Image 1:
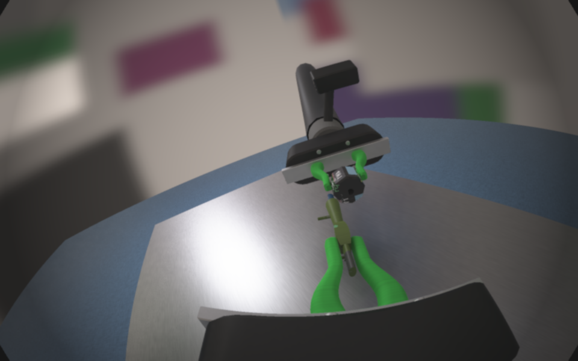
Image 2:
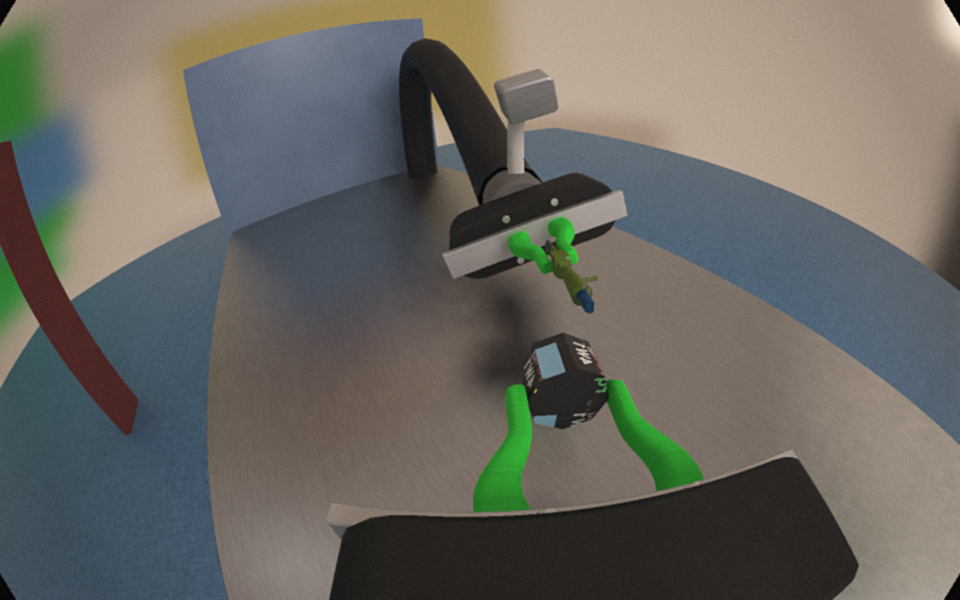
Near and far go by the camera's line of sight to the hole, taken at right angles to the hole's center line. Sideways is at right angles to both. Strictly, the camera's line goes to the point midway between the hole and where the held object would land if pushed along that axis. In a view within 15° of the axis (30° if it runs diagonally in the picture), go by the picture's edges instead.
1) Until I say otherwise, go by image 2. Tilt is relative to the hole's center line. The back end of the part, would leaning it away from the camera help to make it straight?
Yes
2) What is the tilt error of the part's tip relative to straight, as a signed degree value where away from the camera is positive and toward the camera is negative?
+2°
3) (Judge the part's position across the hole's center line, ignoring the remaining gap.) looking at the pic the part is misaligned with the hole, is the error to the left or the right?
to the right
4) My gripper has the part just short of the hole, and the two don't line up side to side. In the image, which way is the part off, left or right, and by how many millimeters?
Right, 21.9 mm
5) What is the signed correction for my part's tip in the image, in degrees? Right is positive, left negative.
-2°
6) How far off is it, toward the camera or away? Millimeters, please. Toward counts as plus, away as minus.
+4.1 mm
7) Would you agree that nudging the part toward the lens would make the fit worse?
Yes
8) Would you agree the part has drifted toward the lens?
Yes
